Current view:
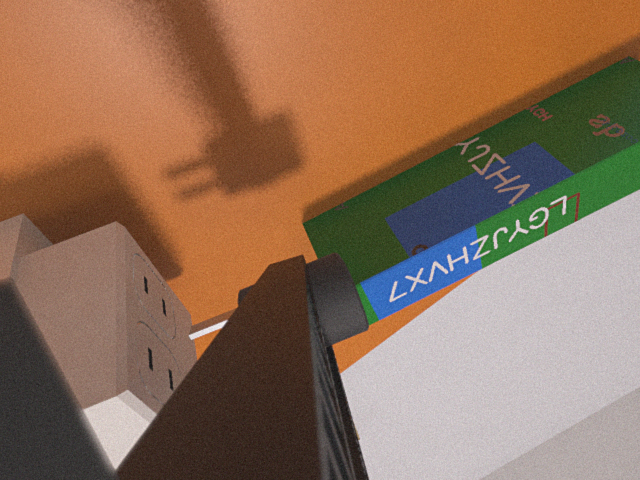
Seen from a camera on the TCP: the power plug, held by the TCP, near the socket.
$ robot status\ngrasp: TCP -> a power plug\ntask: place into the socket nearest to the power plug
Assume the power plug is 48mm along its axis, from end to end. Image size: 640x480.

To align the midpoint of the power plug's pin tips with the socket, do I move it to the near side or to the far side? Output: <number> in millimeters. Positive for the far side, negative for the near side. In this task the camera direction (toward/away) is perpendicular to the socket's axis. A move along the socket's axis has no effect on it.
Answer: -0.6
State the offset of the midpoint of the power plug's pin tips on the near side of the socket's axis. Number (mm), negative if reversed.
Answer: -0.6
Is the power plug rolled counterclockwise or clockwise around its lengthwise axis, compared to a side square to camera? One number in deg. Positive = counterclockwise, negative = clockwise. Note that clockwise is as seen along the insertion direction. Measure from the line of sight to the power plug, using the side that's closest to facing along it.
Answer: +24
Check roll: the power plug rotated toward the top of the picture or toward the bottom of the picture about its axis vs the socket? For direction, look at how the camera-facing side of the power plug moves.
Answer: up
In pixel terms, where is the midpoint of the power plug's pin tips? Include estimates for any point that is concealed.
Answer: (199, 351)
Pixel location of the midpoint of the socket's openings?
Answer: (161, 369)
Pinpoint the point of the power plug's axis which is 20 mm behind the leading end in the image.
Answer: (263, 325)
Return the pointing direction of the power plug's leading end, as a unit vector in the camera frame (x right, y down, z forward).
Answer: [-0.93, 0.37, -0.07]
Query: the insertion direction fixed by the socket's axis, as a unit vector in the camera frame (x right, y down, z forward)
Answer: [-0.93, 0.37, -0.07]
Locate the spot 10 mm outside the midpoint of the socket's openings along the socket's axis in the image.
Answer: (194, 356)
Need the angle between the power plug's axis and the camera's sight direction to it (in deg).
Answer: 75
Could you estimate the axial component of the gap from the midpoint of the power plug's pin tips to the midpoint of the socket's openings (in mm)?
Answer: 11.6
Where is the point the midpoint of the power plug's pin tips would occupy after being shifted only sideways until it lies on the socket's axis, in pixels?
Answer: (199, 354)
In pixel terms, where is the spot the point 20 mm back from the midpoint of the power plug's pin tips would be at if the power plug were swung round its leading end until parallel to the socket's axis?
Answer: (263, 325)
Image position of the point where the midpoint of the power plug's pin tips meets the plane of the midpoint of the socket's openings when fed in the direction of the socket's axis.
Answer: (160, 367)
